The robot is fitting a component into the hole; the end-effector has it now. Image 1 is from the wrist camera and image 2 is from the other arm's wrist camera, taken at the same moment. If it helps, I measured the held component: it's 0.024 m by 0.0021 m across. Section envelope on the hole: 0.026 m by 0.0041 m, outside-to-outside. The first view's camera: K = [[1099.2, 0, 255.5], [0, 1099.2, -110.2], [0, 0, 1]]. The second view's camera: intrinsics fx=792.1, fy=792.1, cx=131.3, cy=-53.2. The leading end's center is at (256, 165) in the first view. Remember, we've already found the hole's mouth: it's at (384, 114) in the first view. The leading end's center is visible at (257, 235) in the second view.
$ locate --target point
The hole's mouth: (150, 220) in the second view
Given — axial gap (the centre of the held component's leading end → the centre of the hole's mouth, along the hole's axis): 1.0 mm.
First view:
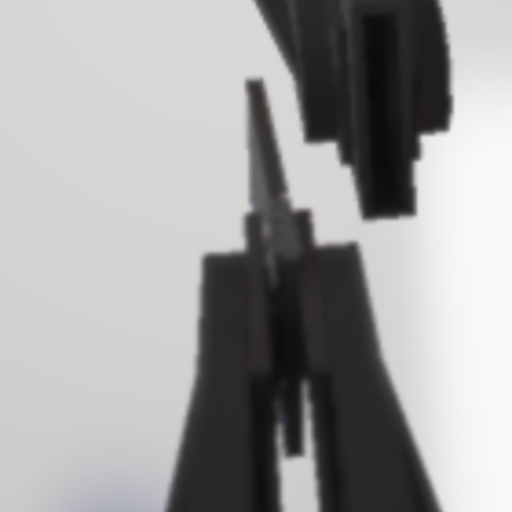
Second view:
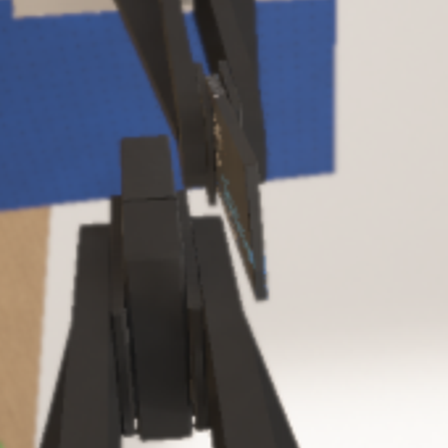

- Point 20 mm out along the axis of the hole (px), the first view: (412, 205)
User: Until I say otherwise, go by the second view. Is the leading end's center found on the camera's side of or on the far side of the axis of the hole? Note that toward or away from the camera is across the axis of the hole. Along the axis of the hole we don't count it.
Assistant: Far side
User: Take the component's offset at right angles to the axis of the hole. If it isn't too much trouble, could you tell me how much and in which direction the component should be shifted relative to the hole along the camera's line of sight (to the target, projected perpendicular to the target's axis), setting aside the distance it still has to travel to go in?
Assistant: 6.4 mm toward the camera
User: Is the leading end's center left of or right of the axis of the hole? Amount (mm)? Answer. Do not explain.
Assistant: Right, 15.2 mm
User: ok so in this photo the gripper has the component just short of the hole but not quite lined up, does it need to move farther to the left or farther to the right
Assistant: farther to the left
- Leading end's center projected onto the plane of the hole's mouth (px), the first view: (256, 160)
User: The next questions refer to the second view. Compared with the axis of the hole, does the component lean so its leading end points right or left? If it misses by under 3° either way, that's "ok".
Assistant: Right
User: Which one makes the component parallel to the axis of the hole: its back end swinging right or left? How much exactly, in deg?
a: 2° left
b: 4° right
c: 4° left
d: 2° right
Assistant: b
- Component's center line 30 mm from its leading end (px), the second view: (218, 137)
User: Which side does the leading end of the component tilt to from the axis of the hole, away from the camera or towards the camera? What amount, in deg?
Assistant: Towards, 4°
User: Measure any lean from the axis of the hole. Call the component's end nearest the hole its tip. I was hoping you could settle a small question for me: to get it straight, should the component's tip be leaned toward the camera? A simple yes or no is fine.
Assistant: No
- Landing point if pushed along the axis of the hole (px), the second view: (258, 239)
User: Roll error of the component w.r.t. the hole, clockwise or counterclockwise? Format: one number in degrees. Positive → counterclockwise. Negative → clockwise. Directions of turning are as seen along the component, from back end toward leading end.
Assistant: -2
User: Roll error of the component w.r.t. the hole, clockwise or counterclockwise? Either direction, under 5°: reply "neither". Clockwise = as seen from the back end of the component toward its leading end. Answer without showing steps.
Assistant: neither
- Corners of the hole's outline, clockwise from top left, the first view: (362, 15), (397, 12), (405, 207), (372, 210)
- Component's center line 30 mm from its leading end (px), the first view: (290, 346)
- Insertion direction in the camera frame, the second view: [0.02, 0.33, -0.94]
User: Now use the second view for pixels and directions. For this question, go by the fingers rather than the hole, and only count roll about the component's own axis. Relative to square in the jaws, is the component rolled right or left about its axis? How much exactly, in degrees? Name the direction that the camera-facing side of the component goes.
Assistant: Left, 3°
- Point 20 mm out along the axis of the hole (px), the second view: (144, 143)
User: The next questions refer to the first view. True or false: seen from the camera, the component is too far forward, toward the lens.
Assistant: False
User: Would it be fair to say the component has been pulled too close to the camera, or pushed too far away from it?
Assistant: pushed
